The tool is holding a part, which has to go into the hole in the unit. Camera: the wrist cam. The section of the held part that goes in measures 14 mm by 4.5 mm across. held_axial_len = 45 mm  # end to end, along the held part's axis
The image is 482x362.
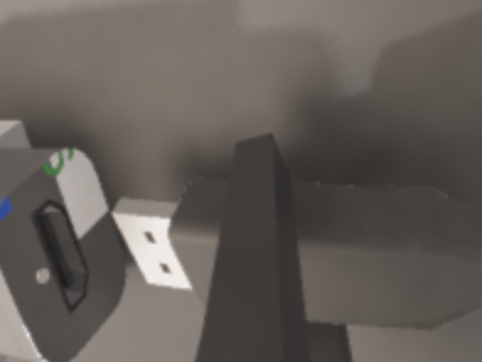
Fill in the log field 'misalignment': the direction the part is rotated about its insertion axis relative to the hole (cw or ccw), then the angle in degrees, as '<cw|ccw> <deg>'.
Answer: ccw 15
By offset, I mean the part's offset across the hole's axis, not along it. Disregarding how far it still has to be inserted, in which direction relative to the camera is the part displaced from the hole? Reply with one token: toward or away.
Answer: away
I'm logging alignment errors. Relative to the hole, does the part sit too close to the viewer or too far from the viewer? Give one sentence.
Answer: It sits too far from the viewer.
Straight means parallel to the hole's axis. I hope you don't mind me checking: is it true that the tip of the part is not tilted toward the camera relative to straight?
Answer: No
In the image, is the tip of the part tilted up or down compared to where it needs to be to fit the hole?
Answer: up
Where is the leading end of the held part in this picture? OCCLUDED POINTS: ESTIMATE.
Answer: (136,236)
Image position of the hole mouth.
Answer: (63,253)
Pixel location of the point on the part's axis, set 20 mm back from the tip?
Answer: (279,251)
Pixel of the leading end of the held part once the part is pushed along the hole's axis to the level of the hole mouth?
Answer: (74,232)
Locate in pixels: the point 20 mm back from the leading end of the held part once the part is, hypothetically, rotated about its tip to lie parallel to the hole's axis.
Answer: (276,242)
